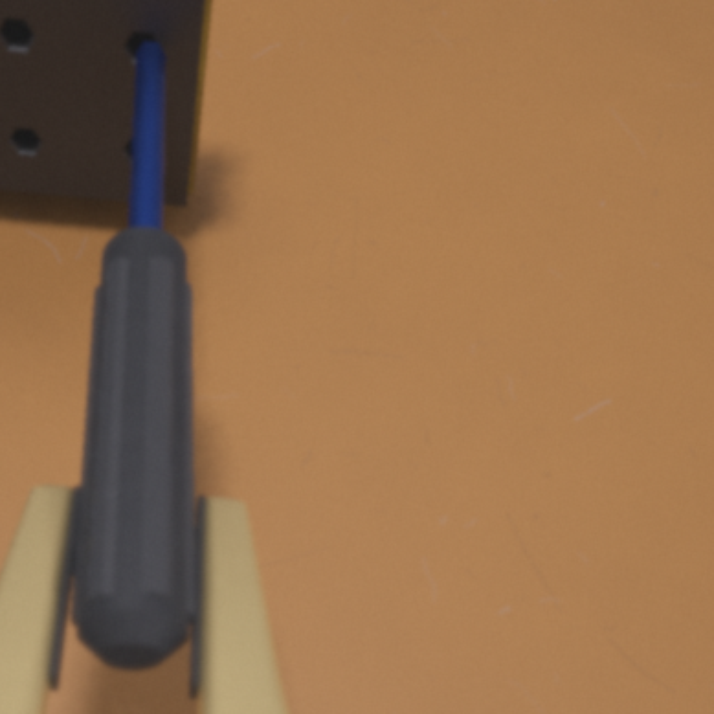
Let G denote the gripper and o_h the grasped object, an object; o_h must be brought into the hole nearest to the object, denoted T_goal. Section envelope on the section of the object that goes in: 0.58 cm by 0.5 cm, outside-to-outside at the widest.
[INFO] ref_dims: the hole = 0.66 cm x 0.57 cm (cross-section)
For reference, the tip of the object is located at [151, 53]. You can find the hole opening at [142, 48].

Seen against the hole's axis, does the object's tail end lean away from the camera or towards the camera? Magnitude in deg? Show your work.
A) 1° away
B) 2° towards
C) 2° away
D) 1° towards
Leading end at [151, 53]
50 mm back along its center line: [145, 219]
If it were straight, that would be at [133, 228]
The difference has a component of 9.6 px towards the camera
At about 4.59 px/mm, that's 9.6 / 4.59 = 2.1 mm
Its tail end leans asin(2.1 / 50) = 2° that way, so its leading end points away from the camera
Answer: B

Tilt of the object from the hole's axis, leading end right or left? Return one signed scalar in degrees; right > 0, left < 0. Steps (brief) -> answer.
Leading end at [151, 53]
50 mm back along its center line: [145, 219]
If it were straight, that would be at [133, 228]
The difference has a component of 11.4 px right
At about 5.88 px/mm, that's 11.4 / 5.88 = 1.9 mm
Its tail end leans asin(1.9 / 50) = 2° that way, so its leading end points left
Answer: -2

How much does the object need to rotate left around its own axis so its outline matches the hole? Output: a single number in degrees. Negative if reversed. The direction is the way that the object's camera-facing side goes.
0
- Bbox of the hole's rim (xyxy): [126, 33, 157, 62]
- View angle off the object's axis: 30°
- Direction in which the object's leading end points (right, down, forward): [-0.01, -0.84, 0.54]
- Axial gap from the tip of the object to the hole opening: 1.8 mm
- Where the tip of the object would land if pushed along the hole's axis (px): [151, 48]
